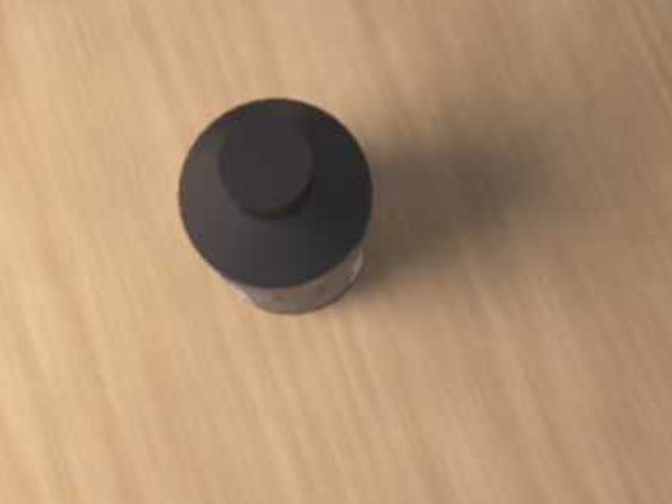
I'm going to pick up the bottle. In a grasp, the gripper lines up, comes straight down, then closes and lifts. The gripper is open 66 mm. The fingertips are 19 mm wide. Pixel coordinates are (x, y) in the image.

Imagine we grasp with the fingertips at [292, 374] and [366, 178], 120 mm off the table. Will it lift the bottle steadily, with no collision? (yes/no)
no
